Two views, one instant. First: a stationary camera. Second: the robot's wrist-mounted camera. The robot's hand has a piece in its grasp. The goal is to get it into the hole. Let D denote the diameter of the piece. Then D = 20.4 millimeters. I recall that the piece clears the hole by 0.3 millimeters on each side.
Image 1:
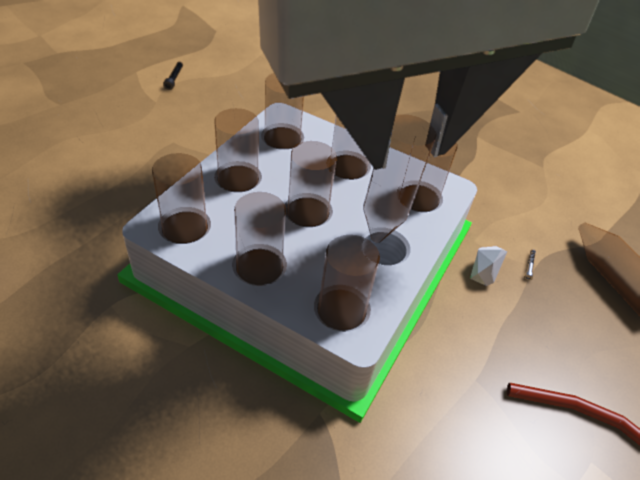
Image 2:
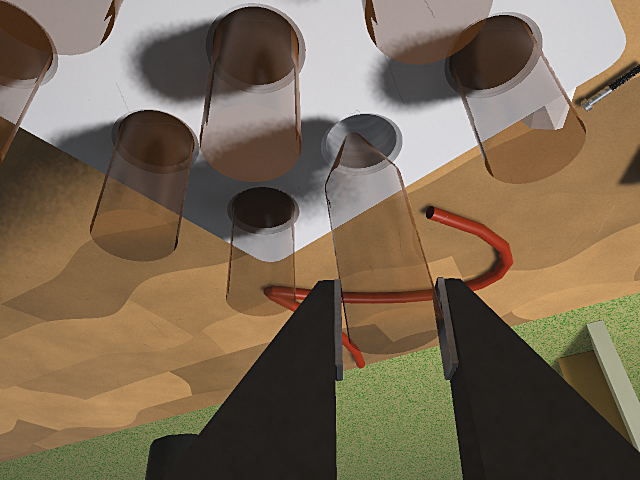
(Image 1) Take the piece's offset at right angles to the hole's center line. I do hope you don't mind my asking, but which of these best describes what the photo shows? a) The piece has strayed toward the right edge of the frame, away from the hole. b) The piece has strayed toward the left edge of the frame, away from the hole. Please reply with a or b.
b

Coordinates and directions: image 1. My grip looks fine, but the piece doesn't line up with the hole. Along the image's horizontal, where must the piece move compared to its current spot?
To the right of it.

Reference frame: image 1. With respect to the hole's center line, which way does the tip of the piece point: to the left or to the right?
Left

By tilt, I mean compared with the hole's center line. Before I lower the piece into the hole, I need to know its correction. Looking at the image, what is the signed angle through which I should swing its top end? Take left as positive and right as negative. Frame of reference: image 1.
3°

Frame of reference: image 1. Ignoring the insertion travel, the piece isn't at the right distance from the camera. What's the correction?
Bring it closer to the camera.

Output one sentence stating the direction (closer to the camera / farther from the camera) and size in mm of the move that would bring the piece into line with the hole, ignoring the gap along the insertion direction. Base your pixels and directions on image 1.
Move it 1.7 mm closer to the camera.

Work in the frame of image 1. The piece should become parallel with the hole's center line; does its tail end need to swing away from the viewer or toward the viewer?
Toward

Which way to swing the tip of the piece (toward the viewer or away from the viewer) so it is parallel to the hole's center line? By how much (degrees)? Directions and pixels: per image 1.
2° away
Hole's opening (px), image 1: (385, 246)
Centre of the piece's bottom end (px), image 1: (376, 239)
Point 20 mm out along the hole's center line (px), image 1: (392, 215)
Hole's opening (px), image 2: (361, 146)
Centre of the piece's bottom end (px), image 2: (352, 139)
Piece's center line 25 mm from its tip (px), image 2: (367, 203)
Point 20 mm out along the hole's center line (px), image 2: (369, 196)
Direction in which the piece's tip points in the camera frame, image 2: [-0.11, -0.78, 0.62]
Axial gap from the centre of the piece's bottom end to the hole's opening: 0.15 cm
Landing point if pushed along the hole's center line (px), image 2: (352, 136)
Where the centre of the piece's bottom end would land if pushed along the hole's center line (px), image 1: (376, 241)
